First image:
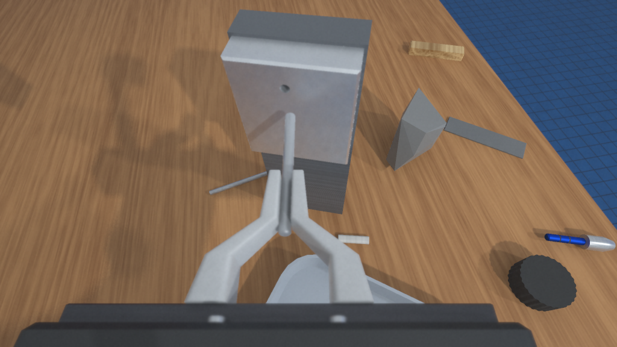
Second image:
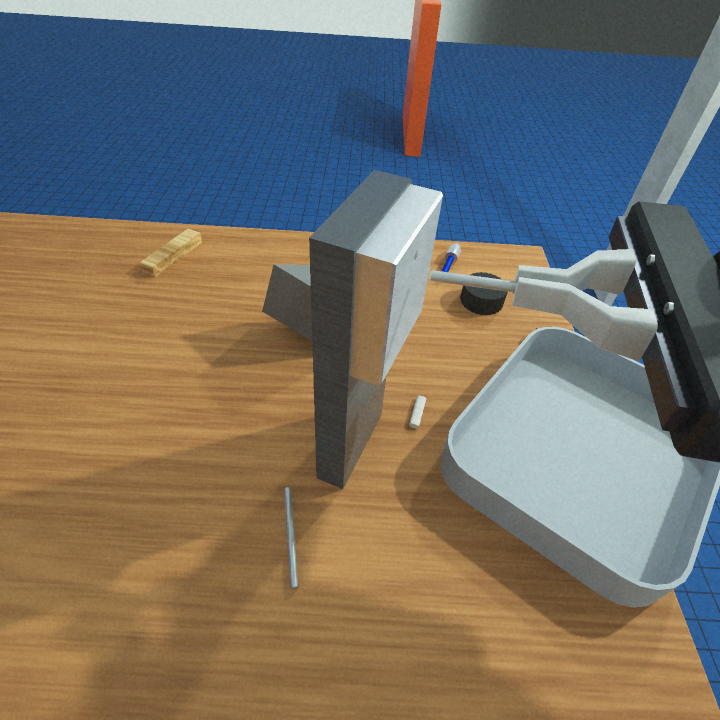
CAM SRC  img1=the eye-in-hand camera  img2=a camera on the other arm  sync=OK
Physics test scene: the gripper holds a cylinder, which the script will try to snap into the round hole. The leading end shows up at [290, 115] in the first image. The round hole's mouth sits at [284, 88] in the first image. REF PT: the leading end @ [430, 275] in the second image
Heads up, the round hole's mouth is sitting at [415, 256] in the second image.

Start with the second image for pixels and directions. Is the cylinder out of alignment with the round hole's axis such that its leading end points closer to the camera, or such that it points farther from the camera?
Closer
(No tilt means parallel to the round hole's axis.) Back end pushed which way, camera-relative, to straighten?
Toward the camera.
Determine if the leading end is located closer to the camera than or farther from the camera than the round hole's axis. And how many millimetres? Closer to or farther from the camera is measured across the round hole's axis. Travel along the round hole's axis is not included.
Farther, 8.5 mm
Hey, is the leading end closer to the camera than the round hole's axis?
No
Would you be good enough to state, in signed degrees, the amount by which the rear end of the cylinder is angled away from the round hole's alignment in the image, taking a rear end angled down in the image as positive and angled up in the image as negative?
-8°
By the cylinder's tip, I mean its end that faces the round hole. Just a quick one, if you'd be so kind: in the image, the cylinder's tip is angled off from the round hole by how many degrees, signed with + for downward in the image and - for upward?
+8°
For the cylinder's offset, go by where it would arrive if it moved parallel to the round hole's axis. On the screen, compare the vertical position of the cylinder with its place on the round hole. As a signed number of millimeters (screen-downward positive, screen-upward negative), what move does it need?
-6.2 mm
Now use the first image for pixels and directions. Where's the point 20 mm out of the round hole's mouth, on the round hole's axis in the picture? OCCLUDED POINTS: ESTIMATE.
[274, 120]
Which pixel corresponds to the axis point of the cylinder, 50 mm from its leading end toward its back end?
[285, 207]
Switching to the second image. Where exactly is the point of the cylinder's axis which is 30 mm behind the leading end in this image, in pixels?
[498, 284]
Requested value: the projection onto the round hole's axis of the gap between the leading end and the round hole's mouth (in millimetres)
7.0 mm
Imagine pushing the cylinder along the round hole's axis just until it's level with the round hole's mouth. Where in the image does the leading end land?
[415, 271]
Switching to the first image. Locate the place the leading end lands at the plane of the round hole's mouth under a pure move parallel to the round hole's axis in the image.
[293, 105]
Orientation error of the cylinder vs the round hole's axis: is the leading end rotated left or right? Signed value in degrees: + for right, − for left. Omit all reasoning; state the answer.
-10
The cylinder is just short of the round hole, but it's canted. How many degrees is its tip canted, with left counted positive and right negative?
+10°
